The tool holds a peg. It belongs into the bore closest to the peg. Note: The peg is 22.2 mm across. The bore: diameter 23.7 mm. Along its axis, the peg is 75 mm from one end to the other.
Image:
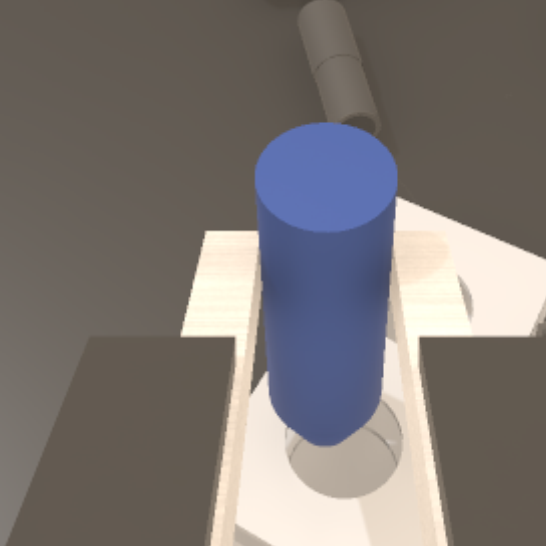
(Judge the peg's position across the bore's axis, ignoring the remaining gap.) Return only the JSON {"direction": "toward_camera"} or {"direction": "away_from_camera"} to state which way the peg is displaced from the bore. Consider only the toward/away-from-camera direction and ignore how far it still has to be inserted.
{"direction": "away_from_camera"}

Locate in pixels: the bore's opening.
(343, 439)

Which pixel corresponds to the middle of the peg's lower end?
(325, 418)

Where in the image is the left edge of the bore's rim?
(284, 437)

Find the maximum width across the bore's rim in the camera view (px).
118

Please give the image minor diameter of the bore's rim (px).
113

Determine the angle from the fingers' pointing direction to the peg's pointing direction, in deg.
64

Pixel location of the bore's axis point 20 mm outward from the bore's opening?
(345, 387)

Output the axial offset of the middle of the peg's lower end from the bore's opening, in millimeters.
0.2

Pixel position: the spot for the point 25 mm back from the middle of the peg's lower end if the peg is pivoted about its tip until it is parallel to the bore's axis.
(325, 352)

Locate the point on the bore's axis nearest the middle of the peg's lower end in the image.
(343, 439)

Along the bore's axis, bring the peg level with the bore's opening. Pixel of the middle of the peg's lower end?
(325, 419)

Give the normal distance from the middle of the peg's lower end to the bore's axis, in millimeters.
5.7
